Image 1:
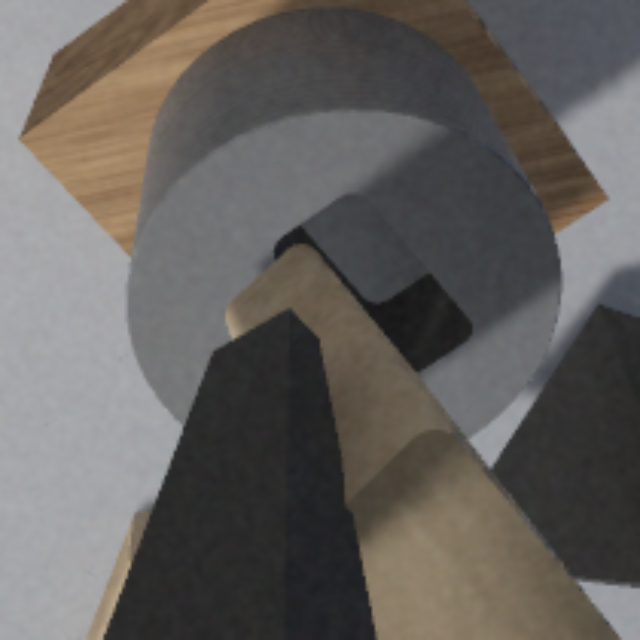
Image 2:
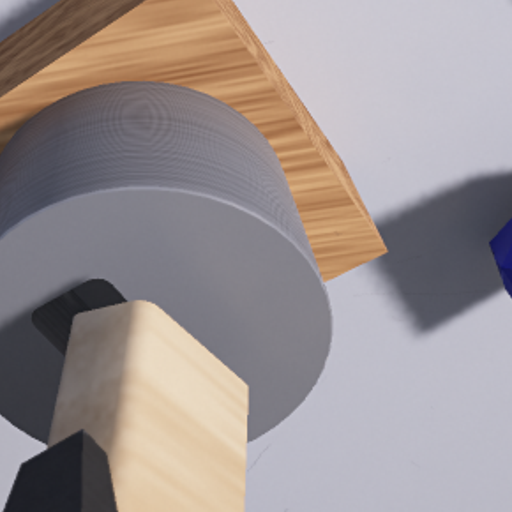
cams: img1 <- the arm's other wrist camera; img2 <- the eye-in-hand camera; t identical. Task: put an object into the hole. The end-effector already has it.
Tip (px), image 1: (329, 357)
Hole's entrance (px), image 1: (374, 291)
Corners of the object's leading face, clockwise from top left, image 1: (217, 313), (303, 235), (437, 399), (355, 479)
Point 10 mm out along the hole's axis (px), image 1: (387, 347)
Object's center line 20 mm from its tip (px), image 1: (377, 439)
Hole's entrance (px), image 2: (117, 352)
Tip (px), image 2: (162, 354)
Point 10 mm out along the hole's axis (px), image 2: (117, 406)
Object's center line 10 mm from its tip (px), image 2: (154, 424)
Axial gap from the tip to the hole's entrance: 5 mm
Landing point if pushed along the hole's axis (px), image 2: (160, 328)
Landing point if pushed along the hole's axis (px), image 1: (325, 327)

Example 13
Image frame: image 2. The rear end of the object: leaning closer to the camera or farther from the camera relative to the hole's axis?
Farther

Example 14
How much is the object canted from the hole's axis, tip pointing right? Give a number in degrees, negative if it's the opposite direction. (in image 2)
9.5

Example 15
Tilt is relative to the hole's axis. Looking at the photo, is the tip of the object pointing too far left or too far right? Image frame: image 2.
It's pointing too far right.

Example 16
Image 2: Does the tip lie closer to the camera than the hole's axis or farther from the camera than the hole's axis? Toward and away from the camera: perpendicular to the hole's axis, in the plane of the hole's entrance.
Closer

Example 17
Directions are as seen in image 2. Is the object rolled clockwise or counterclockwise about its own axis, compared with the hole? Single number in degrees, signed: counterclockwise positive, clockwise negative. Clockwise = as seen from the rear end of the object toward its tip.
0.0

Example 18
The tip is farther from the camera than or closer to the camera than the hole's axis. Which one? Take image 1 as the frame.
Farther

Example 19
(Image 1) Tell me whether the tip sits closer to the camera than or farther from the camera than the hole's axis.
Farther
